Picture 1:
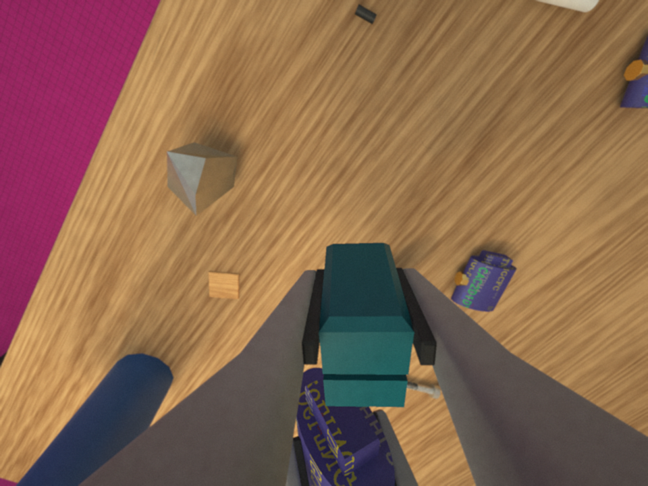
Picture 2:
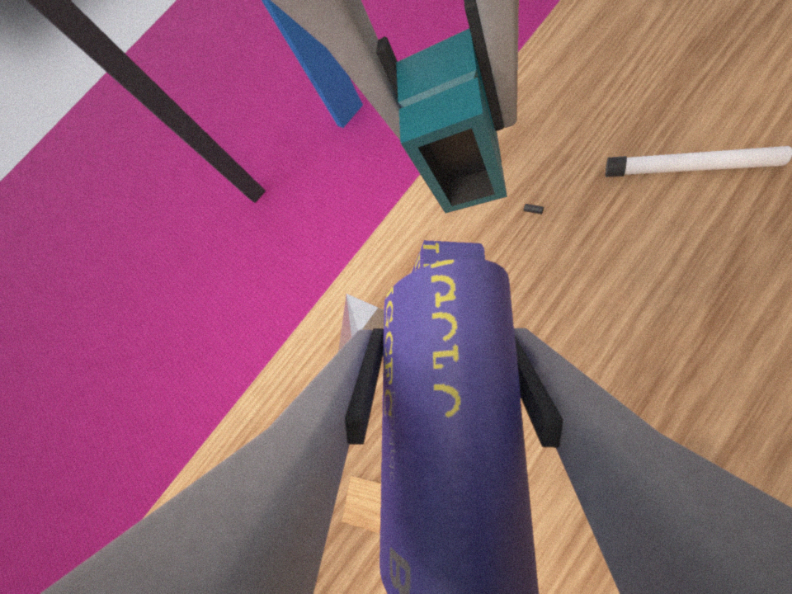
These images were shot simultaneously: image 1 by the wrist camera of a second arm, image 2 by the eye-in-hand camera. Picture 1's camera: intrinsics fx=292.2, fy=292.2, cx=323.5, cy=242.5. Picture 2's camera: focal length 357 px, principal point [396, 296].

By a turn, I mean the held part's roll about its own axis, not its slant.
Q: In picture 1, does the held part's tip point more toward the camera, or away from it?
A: Toward
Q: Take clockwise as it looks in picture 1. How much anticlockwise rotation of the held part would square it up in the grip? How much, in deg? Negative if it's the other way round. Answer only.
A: -10.4
